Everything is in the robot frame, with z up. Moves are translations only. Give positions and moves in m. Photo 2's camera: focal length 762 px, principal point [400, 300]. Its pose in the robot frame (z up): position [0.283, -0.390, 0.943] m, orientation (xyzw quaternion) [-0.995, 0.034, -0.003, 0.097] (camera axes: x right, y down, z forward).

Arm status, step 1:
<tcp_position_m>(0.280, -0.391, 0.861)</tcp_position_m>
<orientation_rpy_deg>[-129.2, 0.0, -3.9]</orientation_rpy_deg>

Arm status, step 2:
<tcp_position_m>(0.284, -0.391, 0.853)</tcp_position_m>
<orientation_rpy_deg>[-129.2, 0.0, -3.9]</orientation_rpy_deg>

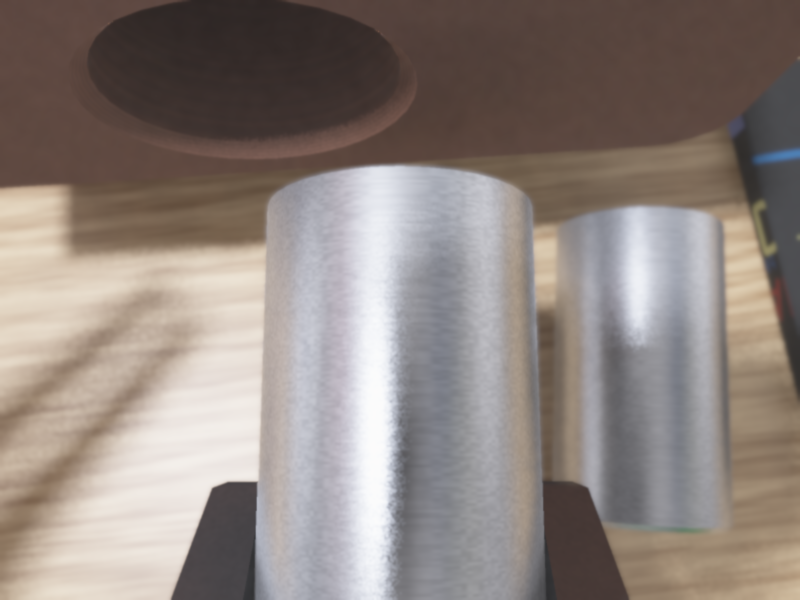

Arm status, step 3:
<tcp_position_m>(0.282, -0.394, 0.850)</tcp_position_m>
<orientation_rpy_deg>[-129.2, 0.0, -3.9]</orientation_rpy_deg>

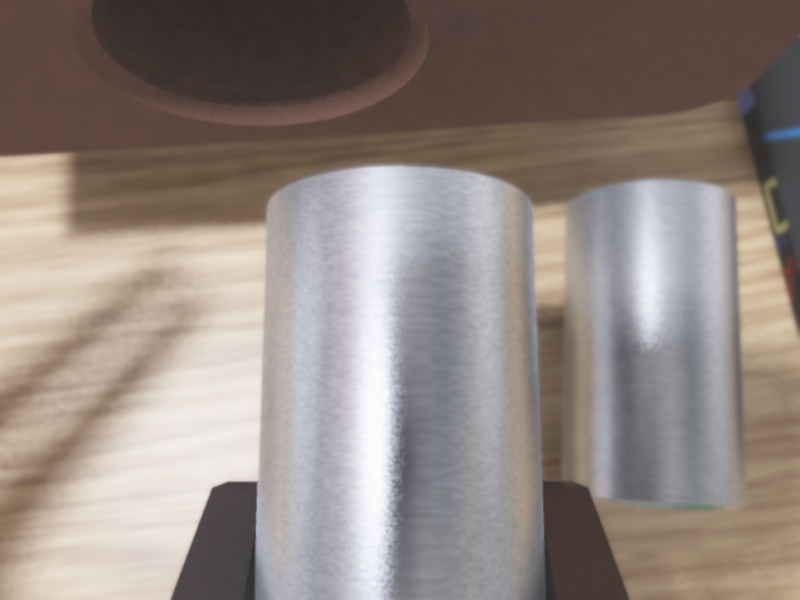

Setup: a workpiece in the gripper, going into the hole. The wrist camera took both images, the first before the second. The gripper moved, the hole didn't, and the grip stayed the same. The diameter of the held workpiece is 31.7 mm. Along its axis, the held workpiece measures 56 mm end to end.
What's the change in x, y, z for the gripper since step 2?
(-0.002, -0.003, -0.003)
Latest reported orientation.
[-129.2, 0.0, -3.9]
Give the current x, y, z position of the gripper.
(0.282, -0.394, 0.850)
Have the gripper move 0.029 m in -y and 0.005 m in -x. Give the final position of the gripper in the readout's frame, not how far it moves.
(0.277, -0.423, 0.850)
